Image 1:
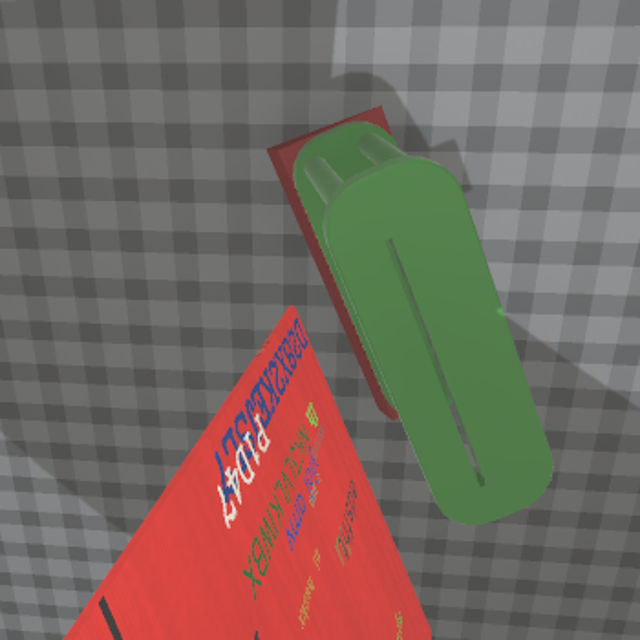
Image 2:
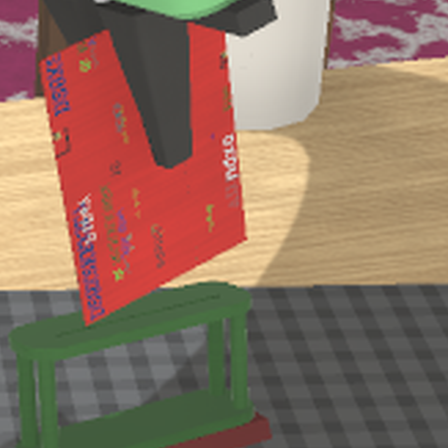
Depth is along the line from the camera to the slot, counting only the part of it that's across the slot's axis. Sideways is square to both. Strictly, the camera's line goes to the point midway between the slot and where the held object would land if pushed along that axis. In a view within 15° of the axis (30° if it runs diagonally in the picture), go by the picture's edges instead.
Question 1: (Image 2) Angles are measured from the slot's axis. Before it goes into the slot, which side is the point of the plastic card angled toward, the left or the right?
It's angled toward the right.
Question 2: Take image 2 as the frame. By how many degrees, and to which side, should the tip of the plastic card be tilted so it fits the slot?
5° to the left
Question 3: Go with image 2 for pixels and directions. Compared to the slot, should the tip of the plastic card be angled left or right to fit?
Left.
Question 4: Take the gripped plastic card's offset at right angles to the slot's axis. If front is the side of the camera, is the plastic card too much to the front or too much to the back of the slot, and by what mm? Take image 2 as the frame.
Too much to the front, 16.8 mm.
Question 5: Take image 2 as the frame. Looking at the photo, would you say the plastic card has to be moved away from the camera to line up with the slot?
Yes
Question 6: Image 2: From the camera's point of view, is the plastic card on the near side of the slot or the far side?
The near side.
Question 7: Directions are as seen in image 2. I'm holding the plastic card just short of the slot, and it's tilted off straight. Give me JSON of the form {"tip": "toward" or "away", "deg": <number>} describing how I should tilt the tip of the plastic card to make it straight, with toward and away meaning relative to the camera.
{"tip": "toward", "deg": 21}
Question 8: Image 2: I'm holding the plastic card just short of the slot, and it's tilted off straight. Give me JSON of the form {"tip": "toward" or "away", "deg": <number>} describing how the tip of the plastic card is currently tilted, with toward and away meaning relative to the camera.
{"tip": "away", "deg": 21}
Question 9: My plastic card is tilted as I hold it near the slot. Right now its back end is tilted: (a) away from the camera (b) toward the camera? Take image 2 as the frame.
b
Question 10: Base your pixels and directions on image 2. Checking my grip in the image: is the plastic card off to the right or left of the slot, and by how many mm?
Right, 8.2 mm
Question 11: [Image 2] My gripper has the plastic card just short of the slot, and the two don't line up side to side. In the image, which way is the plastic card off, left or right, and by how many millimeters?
Right, 8.2 mm
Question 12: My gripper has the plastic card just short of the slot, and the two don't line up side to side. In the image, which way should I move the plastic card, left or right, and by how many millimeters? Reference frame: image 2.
Left, 8.2 mm
